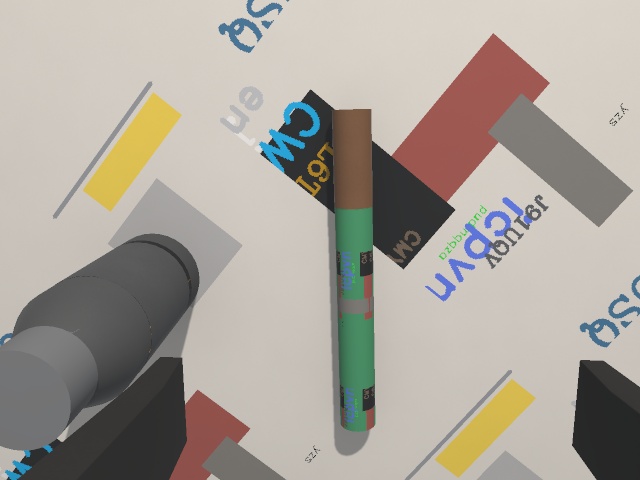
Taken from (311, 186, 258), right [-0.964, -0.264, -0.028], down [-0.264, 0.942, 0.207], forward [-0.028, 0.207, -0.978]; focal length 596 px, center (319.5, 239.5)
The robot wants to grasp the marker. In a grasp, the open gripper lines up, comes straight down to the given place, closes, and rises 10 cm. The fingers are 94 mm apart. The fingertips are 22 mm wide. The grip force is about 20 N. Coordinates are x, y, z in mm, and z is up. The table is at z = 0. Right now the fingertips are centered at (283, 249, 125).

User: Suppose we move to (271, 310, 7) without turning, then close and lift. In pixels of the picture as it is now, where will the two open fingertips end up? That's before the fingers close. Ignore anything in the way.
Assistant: (245, 404) and (451, 406)

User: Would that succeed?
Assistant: Yes.
